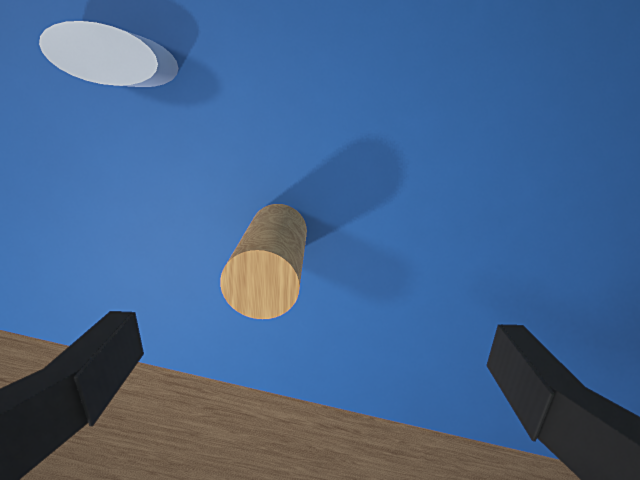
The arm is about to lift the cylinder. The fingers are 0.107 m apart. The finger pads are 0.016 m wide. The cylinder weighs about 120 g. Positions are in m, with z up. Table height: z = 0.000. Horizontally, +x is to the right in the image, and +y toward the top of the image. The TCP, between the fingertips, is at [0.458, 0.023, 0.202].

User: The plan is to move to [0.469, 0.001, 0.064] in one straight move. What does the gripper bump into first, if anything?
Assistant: The cylinder

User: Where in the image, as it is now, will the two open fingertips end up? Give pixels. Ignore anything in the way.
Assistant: [260, 235] and [412, 240]

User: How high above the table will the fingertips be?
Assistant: 0.064 m

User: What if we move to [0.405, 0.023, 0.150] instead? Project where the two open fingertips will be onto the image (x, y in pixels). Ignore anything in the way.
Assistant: [80, 257] and [318, 266]

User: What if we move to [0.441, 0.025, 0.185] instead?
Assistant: [115, 296] and [421, 307]

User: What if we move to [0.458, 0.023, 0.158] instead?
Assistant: [192, 266] and [444, 275]

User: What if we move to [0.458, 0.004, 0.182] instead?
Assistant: [176, 341] and [458, 351]

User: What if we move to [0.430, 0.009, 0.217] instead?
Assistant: [24, 405] and [404, 418]

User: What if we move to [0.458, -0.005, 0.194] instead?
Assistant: [167, 384] and [465, 394]
